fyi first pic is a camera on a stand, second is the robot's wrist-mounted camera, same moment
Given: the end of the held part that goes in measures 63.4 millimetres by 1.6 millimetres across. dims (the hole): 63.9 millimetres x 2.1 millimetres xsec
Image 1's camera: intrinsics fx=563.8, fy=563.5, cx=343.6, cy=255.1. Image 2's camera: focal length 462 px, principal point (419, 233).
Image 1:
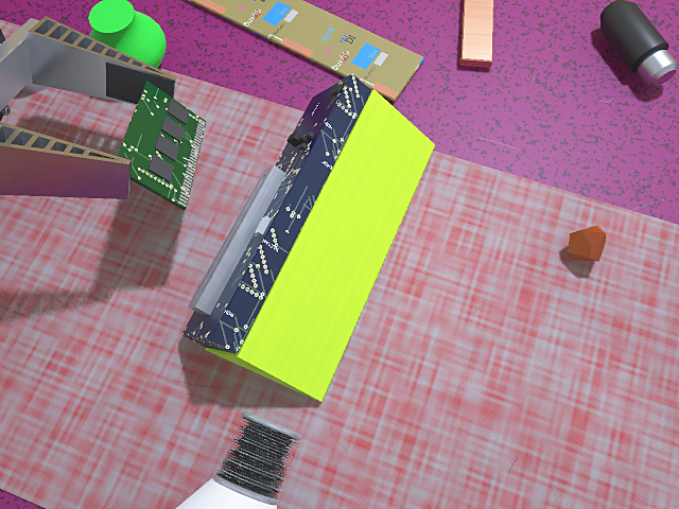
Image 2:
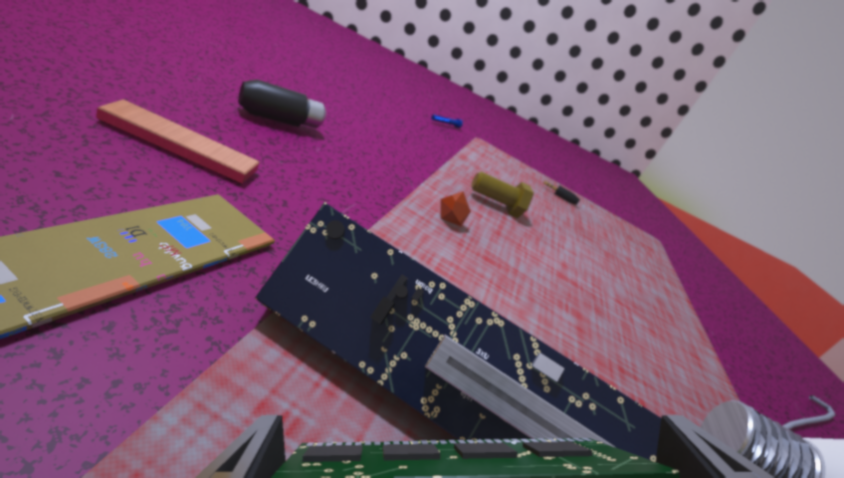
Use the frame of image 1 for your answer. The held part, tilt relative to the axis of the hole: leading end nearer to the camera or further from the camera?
further
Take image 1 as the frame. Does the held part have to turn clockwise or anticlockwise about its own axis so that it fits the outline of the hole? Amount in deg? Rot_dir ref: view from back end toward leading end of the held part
clockwise, 33°
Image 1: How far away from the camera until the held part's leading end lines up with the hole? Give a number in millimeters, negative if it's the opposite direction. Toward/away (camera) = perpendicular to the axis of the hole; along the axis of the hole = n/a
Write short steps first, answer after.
Image 1: leading end at (196, 162), hole at (232, 233)
Image 2: leading end at (449, 444), hole at (547, 425)
Let g be the gap along the axis, d the offset away from image 1's camera, and s the offset downward in image 1
s ≈ -17.3 mm
In image 1 it looks 30.7 mm out along the axis: 0.96 g + 0.27 d + 0.01 s = 30.7
In image 2 it looks 14.7 mm across the axis (down is positive): 0.94 d + 0.34 s = 14.7
Solving: g = 26.0 mm, d = 21.9 mm
So: -21.9
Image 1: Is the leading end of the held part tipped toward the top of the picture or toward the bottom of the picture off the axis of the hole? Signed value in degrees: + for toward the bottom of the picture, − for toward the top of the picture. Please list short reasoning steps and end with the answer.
Leading end at (196, 162)
30 mm back along its center line: (136, 124)
If it were straight, that would be at (136, 121)
The difference has a component of 2.9 px toward the bottom of the picture
At about 2.35 px/mm, that's 2.9 / 2.35 = 1.2 mm
Its back end leans asin(1.2 / 30) = 2° that way, so its leading end points toward the top of the picture
So: -2
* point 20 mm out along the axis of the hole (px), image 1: (192, 208)
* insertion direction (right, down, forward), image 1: [0.73, 0.52, 0.44]
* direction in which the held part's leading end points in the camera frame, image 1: [0.72, 0.46, 0.53]
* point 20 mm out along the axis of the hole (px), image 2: (569, 439)
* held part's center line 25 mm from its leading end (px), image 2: (472, 470)
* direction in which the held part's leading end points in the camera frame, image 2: [-0.09, 0.26, 0.96]
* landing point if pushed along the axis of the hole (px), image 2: (444, 424)
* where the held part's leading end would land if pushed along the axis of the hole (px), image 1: (243, 194)
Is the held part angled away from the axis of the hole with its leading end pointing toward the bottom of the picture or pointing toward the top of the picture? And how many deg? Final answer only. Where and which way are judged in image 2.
down, 2°
